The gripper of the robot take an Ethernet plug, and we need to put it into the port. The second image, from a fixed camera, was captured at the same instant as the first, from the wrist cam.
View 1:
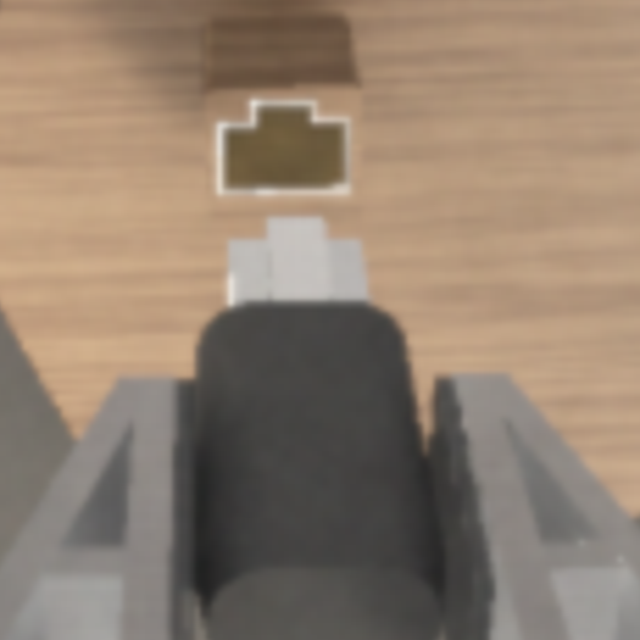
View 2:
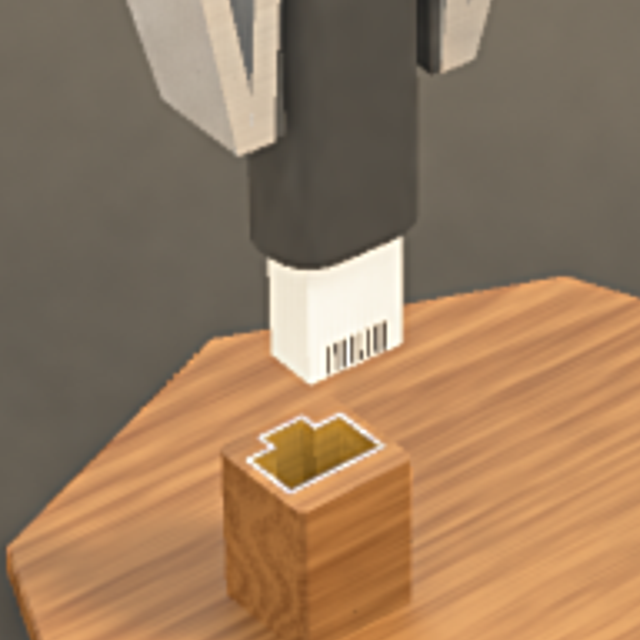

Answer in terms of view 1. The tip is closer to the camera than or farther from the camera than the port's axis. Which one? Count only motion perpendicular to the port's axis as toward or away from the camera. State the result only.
Farther
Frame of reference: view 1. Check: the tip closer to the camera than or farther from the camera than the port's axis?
Farther
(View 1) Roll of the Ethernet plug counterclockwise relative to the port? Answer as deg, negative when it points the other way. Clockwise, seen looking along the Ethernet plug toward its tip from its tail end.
-2
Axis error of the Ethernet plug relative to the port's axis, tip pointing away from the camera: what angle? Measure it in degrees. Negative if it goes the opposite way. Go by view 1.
0
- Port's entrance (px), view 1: (284, 157)
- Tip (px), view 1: (293, 270)
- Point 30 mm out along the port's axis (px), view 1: (298, 313)
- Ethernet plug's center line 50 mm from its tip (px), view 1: (324, 622)
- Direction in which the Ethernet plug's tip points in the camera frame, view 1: [0.00, -0.34, 0.94]
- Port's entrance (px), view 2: (315, 453)
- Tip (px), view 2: (337, 350)
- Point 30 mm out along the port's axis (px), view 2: (309, 214)
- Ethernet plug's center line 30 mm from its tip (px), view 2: (331, 101)
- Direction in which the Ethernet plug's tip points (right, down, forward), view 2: [0.01, 0.84, 0.53]
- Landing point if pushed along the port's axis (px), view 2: (339, 470)
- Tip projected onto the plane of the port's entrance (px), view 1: (286, 193)
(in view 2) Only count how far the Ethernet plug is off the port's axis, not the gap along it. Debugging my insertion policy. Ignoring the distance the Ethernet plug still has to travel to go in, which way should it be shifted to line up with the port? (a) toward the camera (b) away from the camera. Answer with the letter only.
b
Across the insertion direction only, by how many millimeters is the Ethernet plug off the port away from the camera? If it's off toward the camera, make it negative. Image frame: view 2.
-3.0 mm
